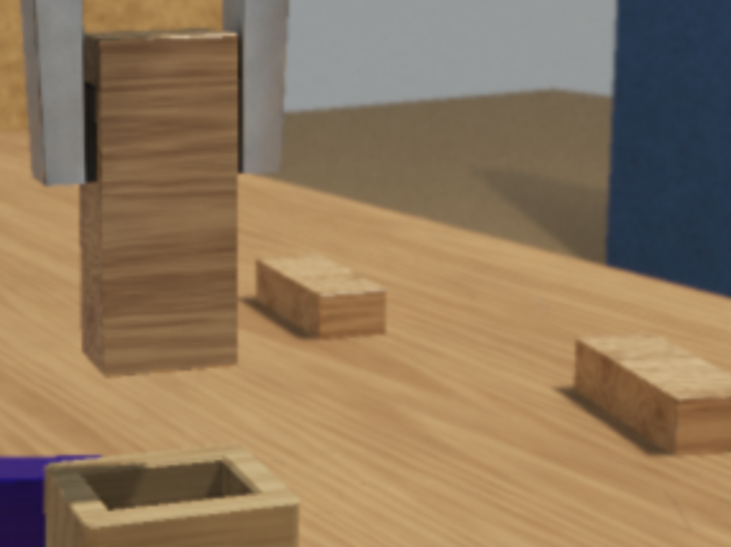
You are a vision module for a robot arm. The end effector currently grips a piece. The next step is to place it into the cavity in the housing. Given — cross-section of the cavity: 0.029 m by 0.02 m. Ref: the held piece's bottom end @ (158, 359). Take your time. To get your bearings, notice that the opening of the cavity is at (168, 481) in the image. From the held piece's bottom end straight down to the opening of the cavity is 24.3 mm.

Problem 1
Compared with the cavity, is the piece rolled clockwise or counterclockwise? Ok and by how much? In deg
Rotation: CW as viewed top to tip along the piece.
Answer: 0°
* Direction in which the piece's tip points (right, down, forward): [0.02, 0.99, 0.16]
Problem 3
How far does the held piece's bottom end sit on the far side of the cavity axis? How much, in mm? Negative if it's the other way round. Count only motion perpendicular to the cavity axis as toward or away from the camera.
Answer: -0.5
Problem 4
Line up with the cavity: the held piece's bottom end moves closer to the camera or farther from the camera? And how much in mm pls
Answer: Farther, 0.5 mm
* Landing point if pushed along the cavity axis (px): (158, 482)
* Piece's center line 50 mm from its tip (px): (156, 96)
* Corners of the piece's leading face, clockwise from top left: (81, 353), (207, 342), (237, 366), (104, 378)
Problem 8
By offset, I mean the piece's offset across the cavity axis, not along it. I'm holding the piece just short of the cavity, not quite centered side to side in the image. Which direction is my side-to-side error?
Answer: Leftward.
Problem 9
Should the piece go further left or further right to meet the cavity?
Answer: right
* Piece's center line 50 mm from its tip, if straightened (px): (156, 96)
